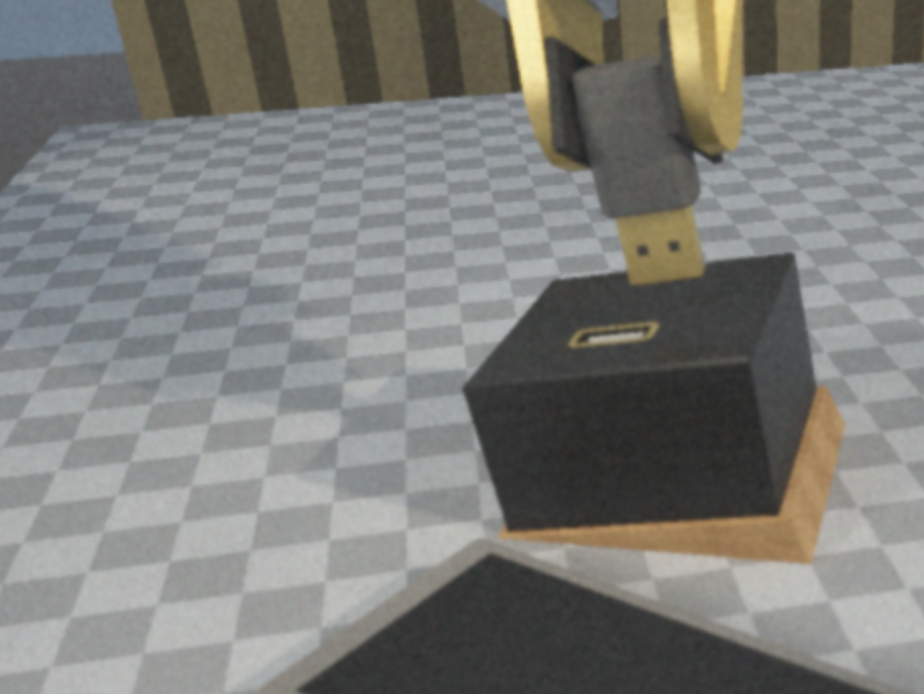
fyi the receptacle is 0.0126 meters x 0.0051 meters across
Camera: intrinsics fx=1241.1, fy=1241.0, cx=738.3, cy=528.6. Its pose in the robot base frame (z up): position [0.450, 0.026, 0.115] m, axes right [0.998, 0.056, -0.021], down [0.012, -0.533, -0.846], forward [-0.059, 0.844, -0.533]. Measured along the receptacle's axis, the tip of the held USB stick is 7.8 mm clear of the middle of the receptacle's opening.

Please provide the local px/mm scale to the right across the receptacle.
6.0

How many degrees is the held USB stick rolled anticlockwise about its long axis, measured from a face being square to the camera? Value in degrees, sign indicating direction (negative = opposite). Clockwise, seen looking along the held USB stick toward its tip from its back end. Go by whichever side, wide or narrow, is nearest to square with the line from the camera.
-15

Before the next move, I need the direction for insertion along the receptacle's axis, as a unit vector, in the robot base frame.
[0.16, -0.02, -0.99]

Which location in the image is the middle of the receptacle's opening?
[613, 334]

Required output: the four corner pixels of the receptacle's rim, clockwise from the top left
[582, 332], [653, 325], [645, 337], [573, 344]

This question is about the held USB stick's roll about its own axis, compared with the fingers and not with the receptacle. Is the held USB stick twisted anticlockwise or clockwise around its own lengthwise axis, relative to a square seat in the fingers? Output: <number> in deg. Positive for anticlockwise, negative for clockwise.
4

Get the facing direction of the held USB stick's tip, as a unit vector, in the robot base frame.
[0.16, 0.00, -0.99]

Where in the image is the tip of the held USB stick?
[668, 276]

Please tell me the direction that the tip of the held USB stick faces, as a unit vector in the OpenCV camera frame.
[0.18, 0.84, 0.51]

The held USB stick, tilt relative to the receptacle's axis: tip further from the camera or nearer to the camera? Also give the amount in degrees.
further, 1°

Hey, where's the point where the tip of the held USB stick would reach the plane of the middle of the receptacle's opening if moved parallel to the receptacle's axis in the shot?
[677, 320]

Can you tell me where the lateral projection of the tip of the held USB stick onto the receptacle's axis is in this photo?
[602, 290]
